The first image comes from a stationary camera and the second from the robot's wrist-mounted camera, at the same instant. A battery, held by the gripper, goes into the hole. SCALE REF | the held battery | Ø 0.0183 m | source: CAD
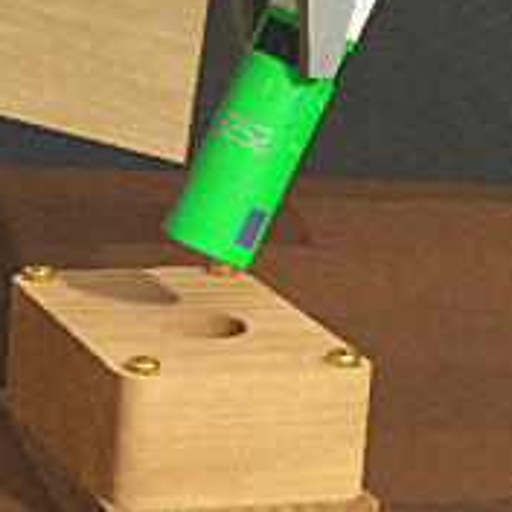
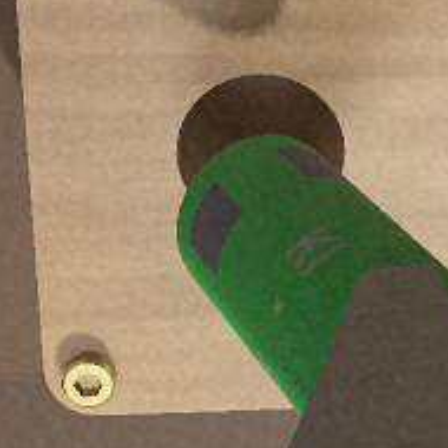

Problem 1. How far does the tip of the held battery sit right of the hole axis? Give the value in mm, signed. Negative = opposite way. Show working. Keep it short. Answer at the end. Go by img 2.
Tip at [256, 215], hole at [260, 152]
Gap along the axis ≈ 15.0 mm
Pushed straight in, it lands at [260, 151]
Its miss has a component of 0.2 px left
Scale that way ≈ 8.62 px/mm
Offset = 0.2 / 8.62 = 0.0 mm
So: 0.0

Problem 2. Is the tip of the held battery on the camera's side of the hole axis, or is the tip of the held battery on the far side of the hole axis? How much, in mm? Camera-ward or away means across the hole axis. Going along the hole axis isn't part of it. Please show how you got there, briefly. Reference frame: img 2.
Img 2: tip at [256, 215], hole at [260, 152]
Img 1: tip at [202, 250], hole at [197, 324]
Let g be the gap along the axis, d the offset away from img 2's camera, and s the offset to the right in img 2
s ≈ 0.0 mm
In img 2 it looks 6.6 mm out along the axis: 0.44 g + 0.9 d = 6.6
In img 1 it looks 14.5 mm out along the axis: 0.96 g - 0.26 d + 0.08 s = 14.5
Solving: g = 15.1 mm, d = 0.0 mm
So: 0.0 mm

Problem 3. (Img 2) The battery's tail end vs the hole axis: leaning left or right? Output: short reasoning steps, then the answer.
Tip at [256, 215]
20 mm back along its center line: [335, 299]
If it were straight, that would be at [250, 319]
The difference has a component of 84.1 px right
At about 10.54 px/mm, that's 84.1 / 10.54 = 8.0 mm
Its tail end leans asin(8.0 / 20) = 24° that way, so its tip points left
So: Right

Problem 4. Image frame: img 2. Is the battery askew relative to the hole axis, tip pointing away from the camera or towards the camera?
Away
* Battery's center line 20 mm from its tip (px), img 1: [247, 158]
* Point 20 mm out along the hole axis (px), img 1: [205, 226]
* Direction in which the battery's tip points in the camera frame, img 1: [-0.42, 0.90, 0.09]
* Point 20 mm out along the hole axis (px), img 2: [255, 239]
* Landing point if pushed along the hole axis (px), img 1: [197, 324]
